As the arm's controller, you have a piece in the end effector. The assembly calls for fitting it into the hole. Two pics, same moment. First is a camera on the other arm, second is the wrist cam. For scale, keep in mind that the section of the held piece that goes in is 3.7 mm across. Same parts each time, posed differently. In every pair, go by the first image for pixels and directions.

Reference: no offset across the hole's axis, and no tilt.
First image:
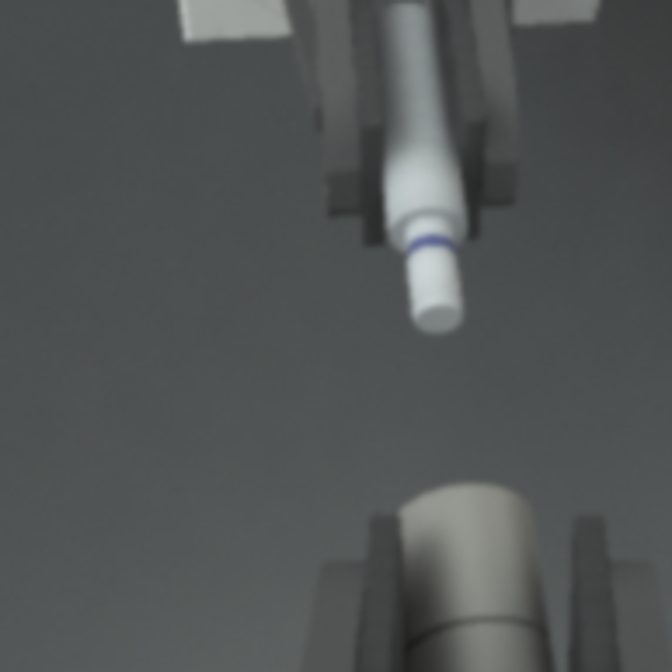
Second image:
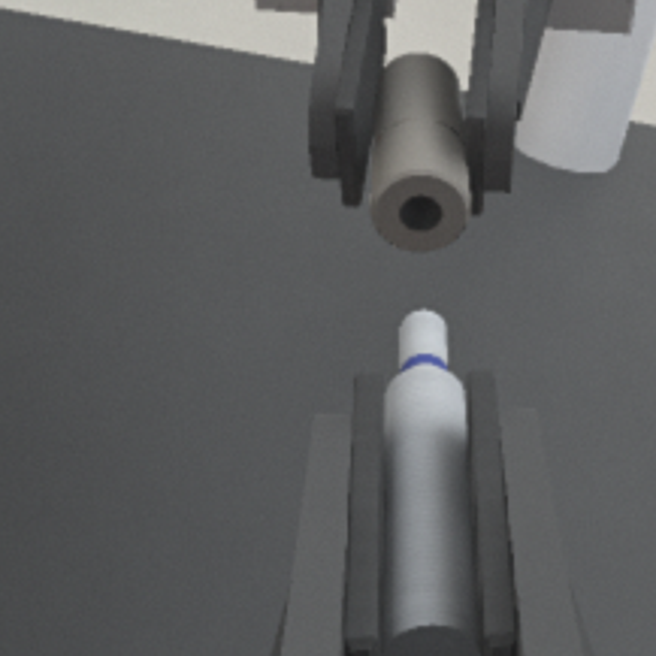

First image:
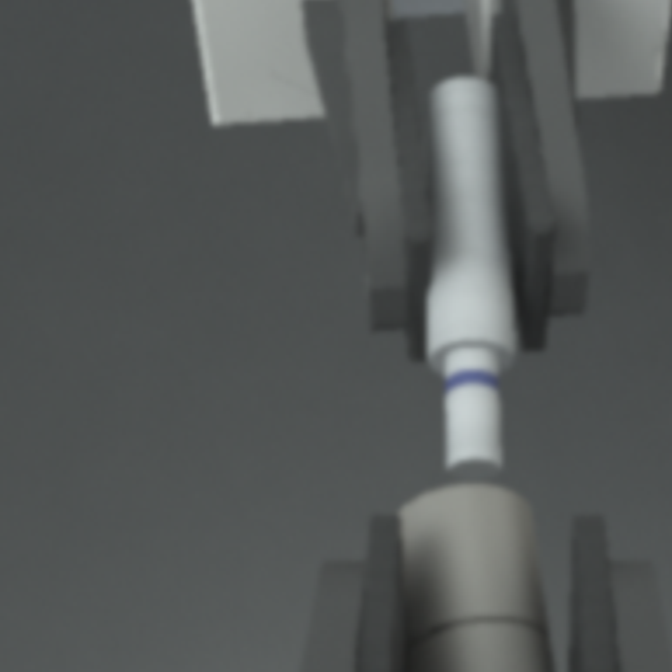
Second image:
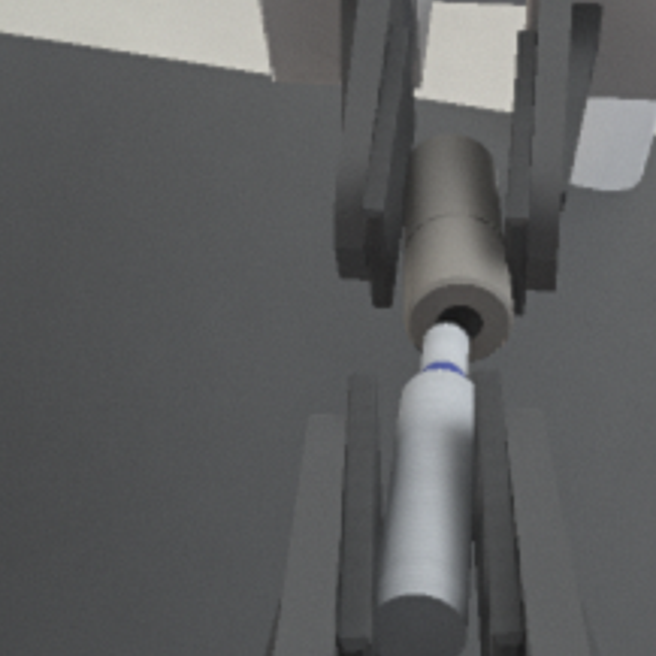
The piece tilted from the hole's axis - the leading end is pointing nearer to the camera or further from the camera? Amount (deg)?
Further, 6°
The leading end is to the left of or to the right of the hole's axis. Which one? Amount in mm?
Right, 1.2 mm
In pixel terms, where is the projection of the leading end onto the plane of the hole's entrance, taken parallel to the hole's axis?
(479, 510)
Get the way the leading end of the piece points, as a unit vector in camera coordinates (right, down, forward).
[0.03, 0.80, -0.60]

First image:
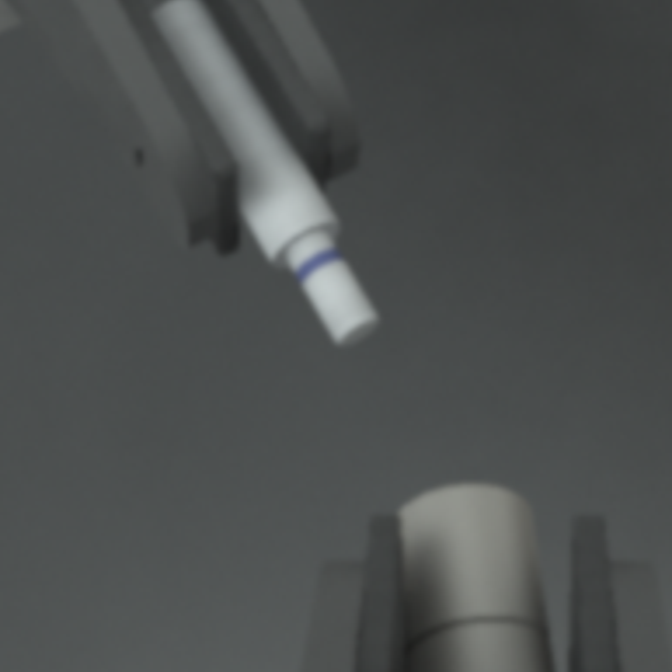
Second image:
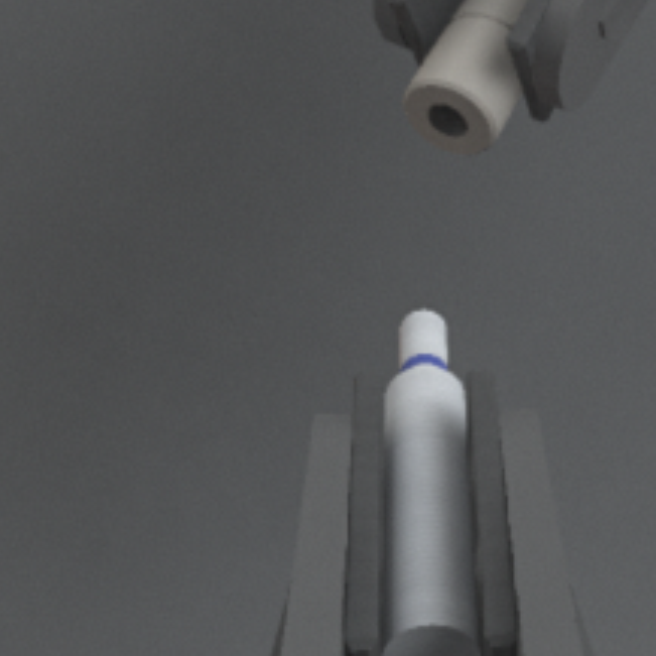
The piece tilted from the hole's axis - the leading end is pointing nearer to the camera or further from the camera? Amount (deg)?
Further, 18°
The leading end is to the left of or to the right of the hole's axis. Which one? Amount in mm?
Left, 6.1 mm
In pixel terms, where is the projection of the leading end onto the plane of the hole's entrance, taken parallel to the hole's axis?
(374, 555)
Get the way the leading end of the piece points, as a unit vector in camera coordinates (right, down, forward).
[0.52, 0.78, -0.35]
